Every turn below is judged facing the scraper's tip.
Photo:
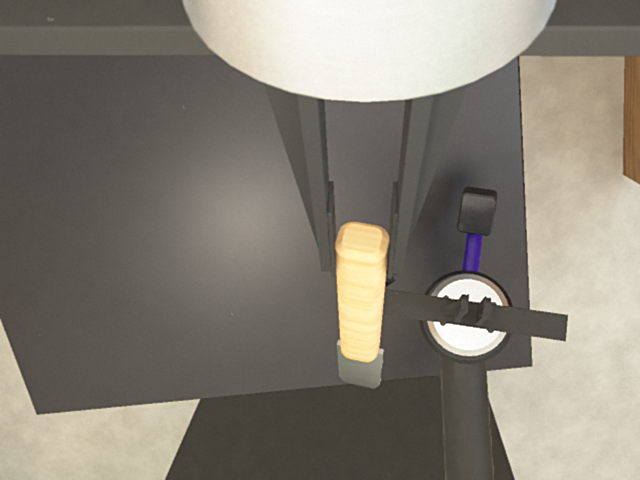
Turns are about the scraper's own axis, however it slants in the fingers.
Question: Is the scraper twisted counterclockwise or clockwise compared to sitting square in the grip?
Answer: counterclockwise

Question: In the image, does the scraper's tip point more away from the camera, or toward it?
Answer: away

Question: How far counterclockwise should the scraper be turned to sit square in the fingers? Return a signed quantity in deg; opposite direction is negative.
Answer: -11
